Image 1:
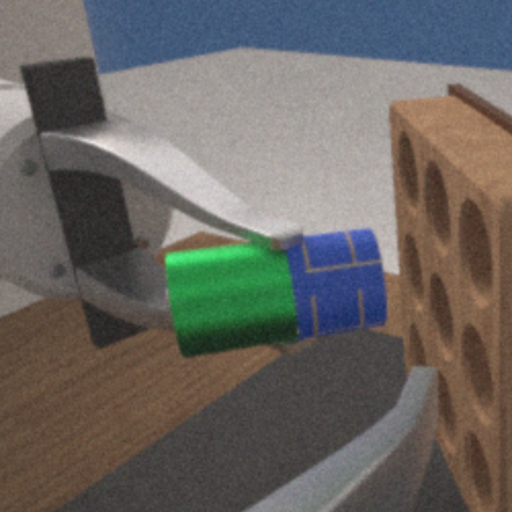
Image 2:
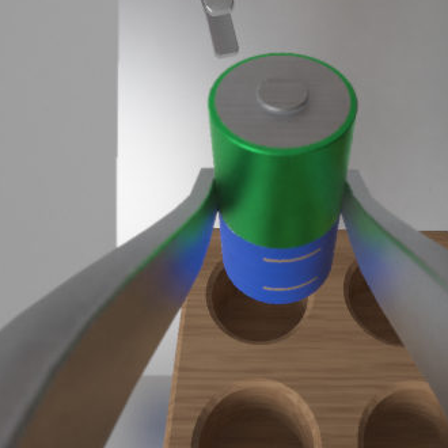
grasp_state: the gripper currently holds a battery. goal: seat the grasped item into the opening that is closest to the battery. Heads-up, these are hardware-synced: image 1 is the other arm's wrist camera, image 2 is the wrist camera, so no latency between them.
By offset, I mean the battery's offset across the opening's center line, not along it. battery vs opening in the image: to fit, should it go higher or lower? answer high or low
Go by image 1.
high

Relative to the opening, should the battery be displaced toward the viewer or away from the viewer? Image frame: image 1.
Toward the viewer
